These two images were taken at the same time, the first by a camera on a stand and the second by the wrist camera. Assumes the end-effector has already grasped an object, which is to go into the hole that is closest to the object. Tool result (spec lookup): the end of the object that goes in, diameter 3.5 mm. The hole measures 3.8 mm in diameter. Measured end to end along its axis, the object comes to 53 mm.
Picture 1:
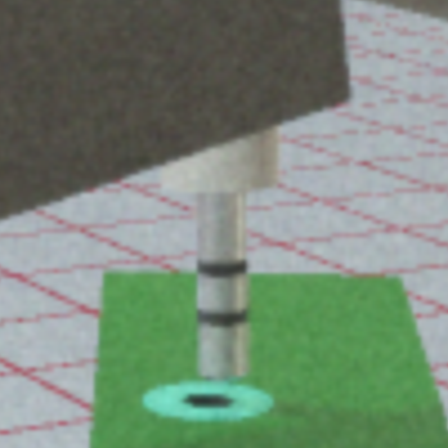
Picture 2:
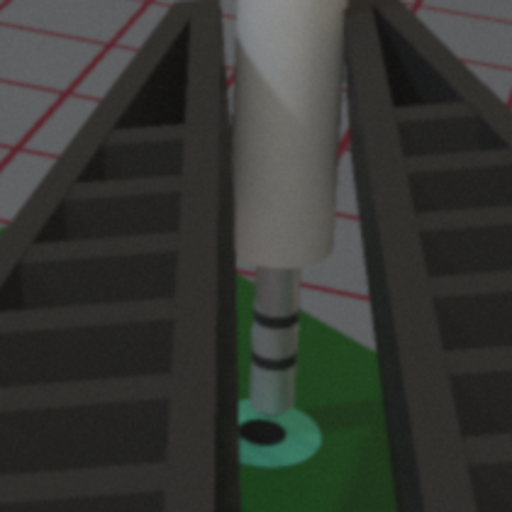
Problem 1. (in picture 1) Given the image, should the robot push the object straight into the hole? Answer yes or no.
No. Tilt the object's back end 2 deg right and 2 deg to the near side, pivoting on its leading end. Shift the object 1 mm left. Then guide it straight in.
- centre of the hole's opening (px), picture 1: [208, 401]
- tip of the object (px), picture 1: [224, 379]
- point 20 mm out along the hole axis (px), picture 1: [214, 121]
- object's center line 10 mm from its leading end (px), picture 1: [221, 239]
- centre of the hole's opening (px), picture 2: [262, 432]
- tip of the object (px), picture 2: [271, 408]
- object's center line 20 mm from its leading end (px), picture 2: [283, 170]
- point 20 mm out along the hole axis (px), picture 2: [289, 195]
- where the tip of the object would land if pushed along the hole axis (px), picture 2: [269, 426]
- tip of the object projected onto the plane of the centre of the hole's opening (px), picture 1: [224, 400]
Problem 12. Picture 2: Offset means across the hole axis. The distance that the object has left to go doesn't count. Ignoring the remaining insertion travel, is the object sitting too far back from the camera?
Yes.
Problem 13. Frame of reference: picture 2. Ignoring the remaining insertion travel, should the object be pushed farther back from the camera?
No.
